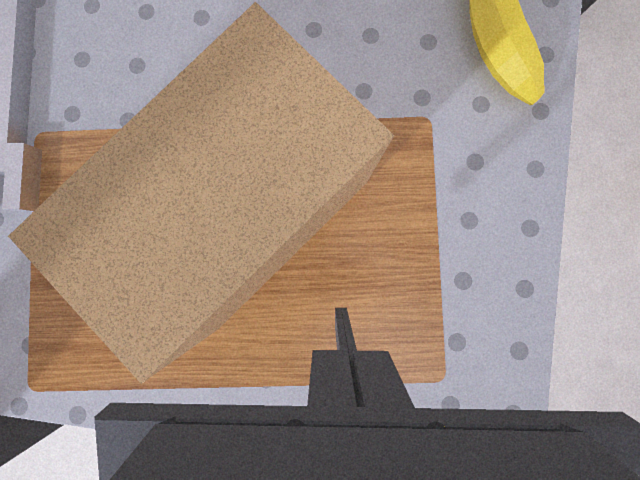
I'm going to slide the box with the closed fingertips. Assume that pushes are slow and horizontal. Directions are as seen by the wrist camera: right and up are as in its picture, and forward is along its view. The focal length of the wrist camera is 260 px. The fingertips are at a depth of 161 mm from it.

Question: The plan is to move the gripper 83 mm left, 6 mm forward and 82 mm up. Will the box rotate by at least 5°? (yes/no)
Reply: no

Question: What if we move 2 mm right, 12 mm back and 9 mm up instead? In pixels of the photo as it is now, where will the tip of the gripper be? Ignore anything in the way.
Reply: [345, 306]

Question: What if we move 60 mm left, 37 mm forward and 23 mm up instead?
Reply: [257, 272]

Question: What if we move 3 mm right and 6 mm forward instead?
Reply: [344, 313]

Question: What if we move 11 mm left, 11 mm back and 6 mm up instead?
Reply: [322, 311]

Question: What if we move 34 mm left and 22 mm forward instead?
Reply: [289, 307]

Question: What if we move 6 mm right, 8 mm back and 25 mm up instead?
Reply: [351, 277]
